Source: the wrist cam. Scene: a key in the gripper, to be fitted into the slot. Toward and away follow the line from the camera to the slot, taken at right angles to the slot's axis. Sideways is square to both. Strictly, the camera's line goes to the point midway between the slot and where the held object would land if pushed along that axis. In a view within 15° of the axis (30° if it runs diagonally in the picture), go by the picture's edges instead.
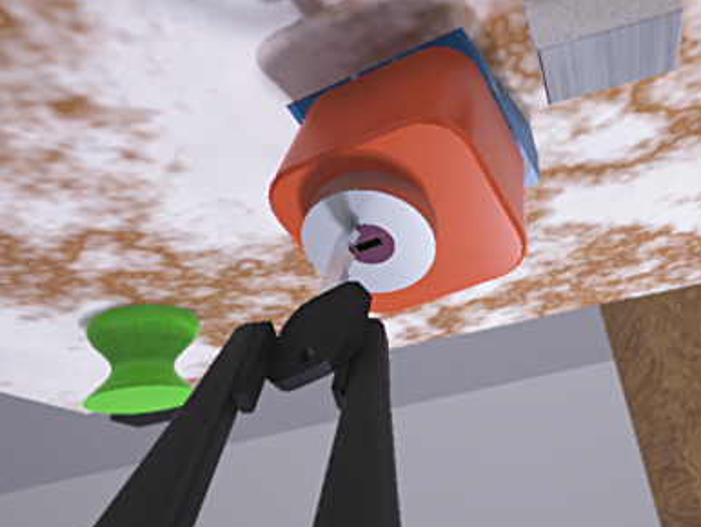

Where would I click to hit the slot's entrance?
[369, 244]

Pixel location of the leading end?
[352, 226]

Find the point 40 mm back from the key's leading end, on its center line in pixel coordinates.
[310, 365]

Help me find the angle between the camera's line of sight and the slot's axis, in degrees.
41.1°

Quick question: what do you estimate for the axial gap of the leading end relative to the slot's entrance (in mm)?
0.2 mm

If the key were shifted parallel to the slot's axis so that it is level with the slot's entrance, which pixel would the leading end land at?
[353, 225]

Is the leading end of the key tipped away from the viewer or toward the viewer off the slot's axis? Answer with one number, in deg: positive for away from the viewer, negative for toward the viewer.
0.0

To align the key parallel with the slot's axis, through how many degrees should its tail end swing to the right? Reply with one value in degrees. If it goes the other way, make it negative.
0.0

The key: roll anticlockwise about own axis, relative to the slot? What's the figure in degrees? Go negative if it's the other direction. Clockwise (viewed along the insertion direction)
7.1

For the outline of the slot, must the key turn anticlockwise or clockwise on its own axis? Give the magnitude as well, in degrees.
Clockwise, 7.1°

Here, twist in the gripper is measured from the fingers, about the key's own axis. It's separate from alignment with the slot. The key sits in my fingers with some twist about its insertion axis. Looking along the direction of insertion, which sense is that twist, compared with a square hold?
Counterclockwise

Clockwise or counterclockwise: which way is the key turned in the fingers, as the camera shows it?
counterclockwise

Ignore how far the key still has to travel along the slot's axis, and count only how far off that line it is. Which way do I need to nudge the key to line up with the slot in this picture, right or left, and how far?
Right, 4.6 mm

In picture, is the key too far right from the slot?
No

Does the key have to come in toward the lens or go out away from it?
out

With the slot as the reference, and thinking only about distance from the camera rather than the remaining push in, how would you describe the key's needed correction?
Further from the camera

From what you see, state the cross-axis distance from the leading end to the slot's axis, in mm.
6.2 mm
